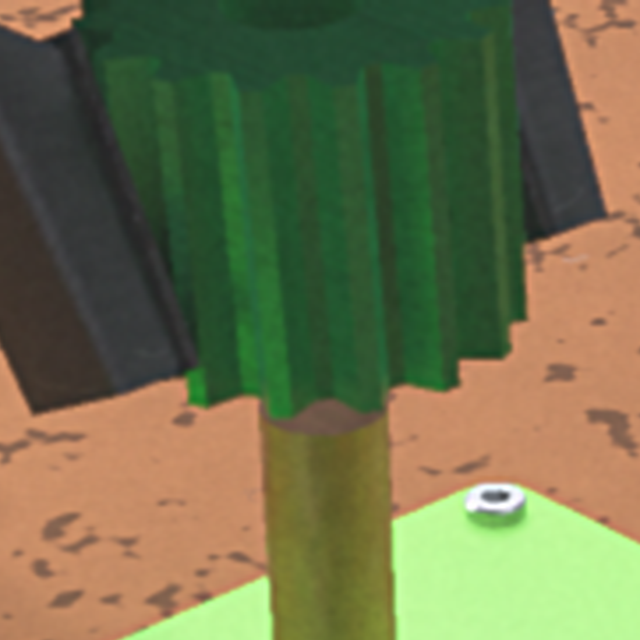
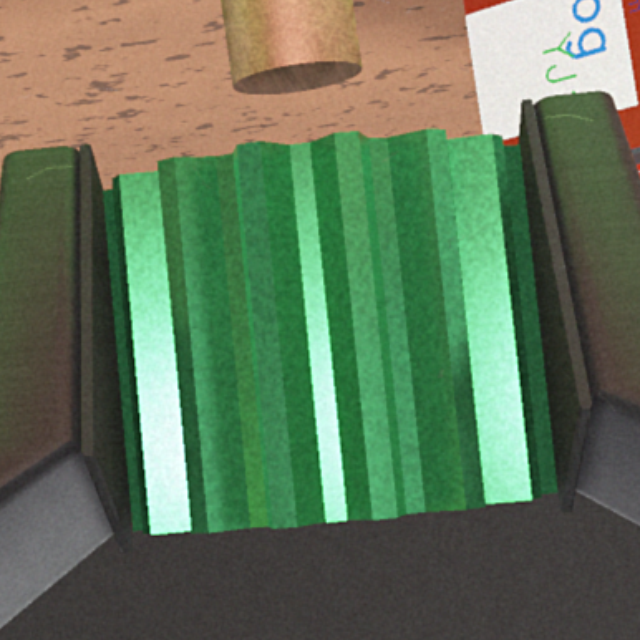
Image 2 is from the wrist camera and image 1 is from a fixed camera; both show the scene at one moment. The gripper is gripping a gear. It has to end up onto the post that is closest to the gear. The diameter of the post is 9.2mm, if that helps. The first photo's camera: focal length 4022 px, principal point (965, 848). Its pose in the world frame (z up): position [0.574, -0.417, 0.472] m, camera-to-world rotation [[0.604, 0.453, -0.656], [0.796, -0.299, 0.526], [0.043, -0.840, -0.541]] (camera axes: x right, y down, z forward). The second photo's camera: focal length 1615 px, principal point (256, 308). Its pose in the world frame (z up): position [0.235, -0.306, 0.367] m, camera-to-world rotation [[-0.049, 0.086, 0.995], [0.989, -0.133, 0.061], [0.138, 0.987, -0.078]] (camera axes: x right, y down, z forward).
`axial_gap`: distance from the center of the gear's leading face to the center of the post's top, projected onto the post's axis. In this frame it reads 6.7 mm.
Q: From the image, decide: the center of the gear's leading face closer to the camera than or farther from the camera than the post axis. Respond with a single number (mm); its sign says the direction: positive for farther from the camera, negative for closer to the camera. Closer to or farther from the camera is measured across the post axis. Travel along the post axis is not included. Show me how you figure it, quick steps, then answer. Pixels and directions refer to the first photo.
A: The first photo: leading end at (320, 319), post at (323, 405)
The second photo: leading end at (311, 172), post at (297, 78)
Let g be the gap along the axis, d the offset away from the first photo's camera, and s the offset to the right in the first photo
s ≈ 0.1 mm
In the first photo it looks 5.9 mm out along the axis: 0.89 g + 0.45 d = 5.9
In the second photo it looks 6.6 mm out along the axis: 0.98 g - 0.18 d + 0.12 s = 6.6
Solving: g = 6.7 mm, d = -0.1 mm
=> -0.1
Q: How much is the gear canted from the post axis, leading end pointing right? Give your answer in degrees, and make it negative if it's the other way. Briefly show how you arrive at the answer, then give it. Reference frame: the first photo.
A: Leading end at (320, 319)
20 mm back along its center line: (295, 51)
If it were straight, that would be at (306, 48)
The difference has a component of 11.0 px left
At about 15.1 px/mm, that's 11.0 / 15.1 = 0.7 mm
Its tail end leans asin(0.7 / 20) = 2° that way, so its leading end points right
=> 2
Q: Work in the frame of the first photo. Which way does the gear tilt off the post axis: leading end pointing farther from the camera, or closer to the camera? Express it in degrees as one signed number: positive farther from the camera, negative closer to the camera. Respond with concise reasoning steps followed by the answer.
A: Leading end at (320, 319)
20 mm back along its center line: (295, 51)
If it were straight, that would be at (306, 48)
The difference has a component of 2.6 px closer to the camera
At about 5.62 px/mm, that's 2.6 / 5.62 = 0.5 mm
Its tail end leans asin(0.5 / 20) = 1° that way, so its leading end points farther from the camera
=> 1
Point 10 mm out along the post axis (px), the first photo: (316, 275)
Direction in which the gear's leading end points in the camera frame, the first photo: [-0.01, 0.82, 0.57]
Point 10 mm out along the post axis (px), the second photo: (317, 218)
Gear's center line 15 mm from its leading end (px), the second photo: (332, 386)
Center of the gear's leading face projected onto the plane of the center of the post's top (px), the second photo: (297, 78)
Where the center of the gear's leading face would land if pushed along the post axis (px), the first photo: (324, 406)
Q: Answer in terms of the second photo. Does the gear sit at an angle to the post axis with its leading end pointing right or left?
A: Right
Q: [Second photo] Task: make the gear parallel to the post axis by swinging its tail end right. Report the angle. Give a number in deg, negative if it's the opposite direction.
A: 2
